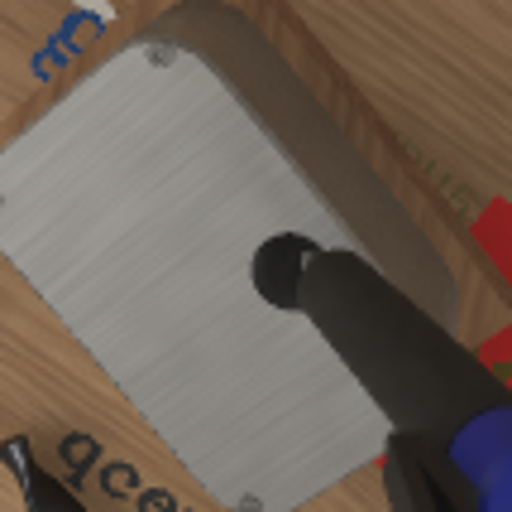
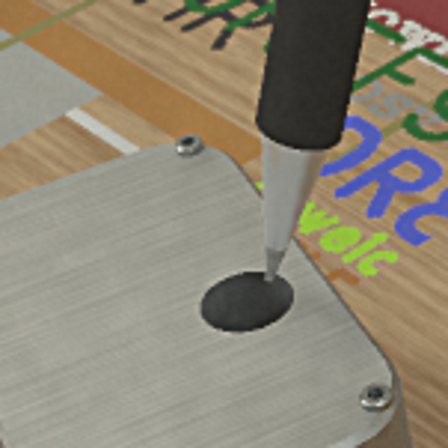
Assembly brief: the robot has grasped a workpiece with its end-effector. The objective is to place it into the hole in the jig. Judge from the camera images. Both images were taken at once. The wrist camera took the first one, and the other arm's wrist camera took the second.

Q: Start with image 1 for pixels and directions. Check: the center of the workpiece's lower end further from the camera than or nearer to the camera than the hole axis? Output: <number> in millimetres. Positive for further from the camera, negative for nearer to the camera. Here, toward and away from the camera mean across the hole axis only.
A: -4.1
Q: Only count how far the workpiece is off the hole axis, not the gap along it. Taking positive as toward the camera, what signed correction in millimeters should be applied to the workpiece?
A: -4.1 mm
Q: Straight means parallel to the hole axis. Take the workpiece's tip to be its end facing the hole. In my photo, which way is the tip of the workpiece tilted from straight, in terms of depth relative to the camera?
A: Away from the camera
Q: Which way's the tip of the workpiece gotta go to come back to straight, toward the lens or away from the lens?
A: Toward
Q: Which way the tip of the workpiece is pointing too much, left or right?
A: It points too much to the left.
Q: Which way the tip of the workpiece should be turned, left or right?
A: It should be turned to the right.
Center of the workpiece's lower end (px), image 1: (306, 257)
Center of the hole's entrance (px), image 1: (291, 272)
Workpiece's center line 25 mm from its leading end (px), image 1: (336, 288)
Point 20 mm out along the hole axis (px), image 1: (272, 315)
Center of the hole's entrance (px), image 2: (247, 301)
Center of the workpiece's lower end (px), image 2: (269, 279)
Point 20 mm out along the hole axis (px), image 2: (217, 188)
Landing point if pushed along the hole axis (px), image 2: (271, 287)
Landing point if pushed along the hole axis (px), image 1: (307, 254)
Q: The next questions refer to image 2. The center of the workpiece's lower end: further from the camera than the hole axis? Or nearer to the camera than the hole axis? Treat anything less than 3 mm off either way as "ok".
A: ok
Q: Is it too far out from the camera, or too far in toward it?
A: Too far out from the camera, 1.8 mm.
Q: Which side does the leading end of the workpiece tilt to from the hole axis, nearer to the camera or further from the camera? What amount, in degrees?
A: 0 degrees
